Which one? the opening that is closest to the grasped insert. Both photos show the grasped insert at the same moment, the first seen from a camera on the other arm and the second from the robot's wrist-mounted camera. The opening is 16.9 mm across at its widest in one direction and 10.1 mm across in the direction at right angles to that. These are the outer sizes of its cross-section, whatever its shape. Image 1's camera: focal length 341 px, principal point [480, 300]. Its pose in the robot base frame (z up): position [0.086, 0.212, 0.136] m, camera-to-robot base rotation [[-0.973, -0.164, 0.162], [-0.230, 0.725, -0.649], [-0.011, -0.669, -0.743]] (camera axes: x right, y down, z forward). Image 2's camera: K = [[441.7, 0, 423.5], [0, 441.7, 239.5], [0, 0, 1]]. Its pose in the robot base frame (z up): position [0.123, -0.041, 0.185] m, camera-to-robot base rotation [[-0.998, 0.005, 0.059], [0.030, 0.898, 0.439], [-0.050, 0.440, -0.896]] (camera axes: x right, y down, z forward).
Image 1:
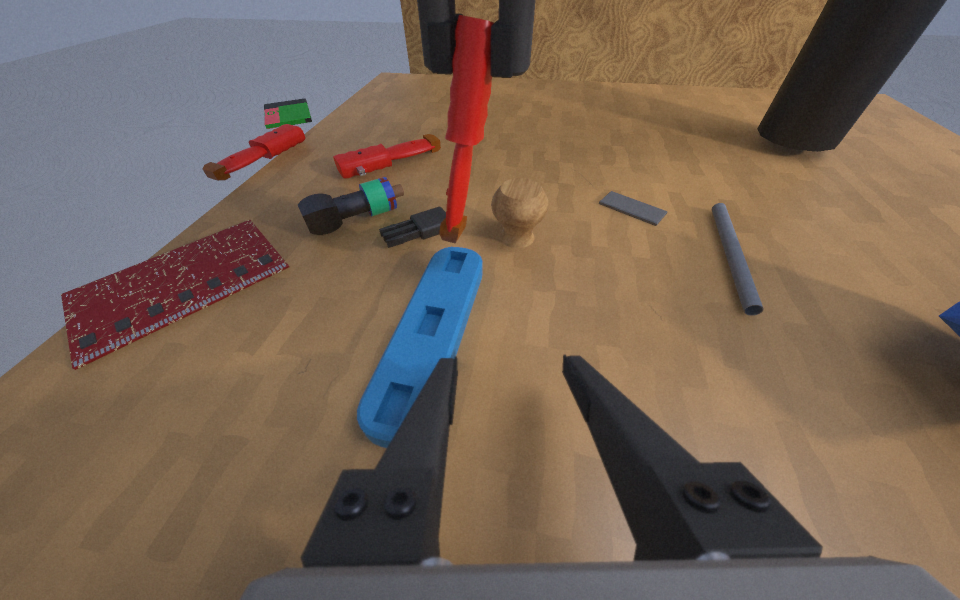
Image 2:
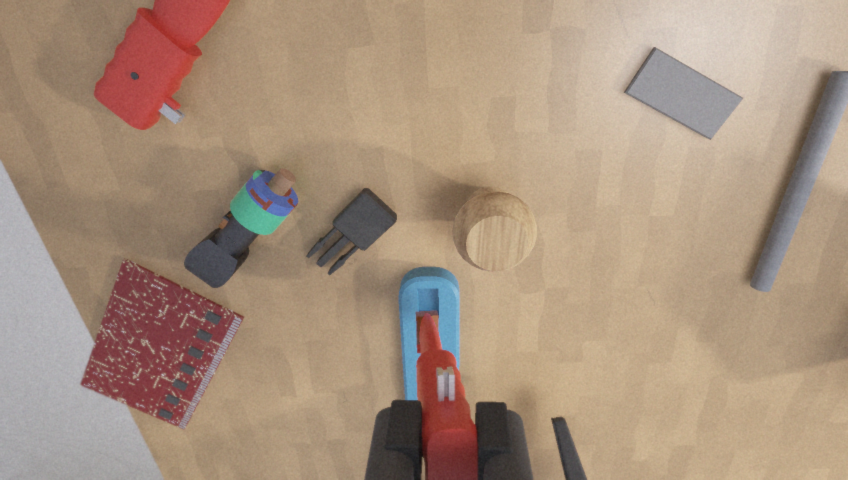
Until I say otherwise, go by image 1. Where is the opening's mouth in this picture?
[454, 261]
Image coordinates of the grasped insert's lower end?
[452, 236]
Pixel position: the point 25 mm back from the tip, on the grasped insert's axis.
[458, 189]
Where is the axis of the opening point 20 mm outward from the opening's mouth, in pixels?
[452, 231]
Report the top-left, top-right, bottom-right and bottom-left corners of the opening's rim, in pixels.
[450, 250], [467, 253], [459, 273], [441, 270]
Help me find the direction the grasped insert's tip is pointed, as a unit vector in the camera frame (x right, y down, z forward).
[-0.17, 0.79, 0.59]
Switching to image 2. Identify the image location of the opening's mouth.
[428, 303]
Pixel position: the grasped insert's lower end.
[426, 324]
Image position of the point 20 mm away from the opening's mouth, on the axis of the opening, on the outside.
[426, 329]
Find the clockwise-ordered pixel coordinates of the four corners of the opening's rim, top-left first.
[416, 288], [438, 288], [439, 318], [418, 318]
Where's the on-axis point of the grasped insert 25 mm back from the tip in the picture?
[431, 351]
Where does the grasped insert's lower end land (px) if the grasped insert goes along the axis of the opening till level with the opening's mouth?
[427, 303]
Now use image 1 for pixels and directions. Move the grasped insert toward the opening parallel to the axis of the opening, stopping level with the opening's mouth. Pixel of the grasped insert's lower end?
[454, 261]
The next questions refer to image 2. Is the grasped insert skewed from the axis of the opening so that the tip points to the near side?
no
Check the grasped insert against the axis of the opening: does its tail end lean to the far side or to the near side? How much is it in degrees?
near side, 14 degrees
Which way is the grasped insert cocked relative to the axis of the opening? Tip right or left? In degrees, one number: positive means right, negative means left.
-6
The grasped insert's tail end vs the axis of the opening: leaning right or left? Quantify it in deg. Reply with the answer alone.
right, 6 degrees
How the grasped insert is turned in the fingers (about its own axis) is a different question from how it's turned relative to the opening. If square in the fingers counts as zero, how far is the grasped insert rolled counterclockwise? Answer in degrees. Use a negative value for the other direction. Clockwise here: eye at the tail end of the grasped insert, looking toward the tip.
1
